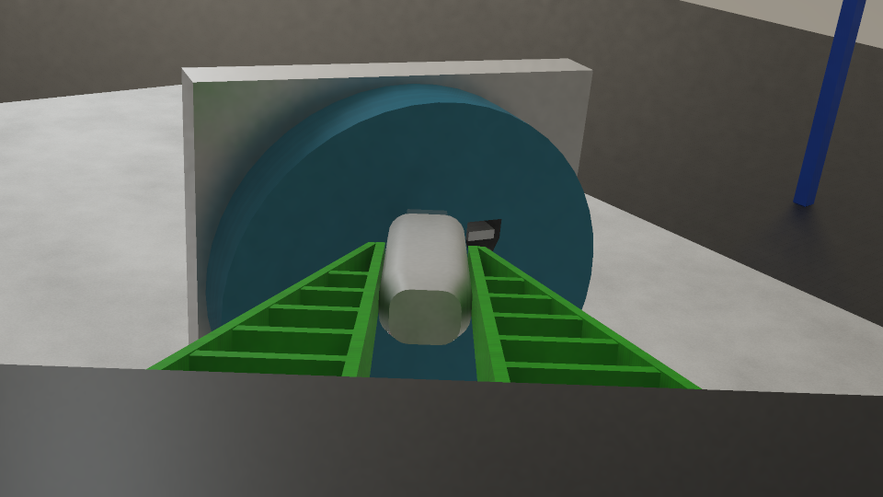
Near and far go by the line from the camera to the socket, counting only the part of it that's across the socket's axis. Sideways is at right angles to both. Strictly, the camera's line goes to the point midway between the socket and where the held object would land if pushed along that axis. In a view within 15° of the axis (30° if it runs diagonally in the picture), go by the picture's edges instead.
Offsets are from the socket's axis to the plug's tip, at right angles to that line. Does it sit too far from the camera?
No.
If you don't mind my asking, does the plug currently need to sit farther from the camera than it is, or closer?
farther
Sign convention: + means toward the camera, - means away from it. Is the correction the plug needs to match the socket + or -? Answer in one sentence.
The correction is -.
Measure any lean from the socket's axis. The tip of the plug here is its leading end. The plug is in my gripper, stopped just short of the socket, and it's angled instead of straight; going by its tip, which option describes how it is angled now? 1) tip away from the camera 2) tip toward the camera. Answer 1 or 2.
1
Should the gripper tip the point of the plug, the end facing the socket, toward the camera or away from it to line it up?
Toward the camera
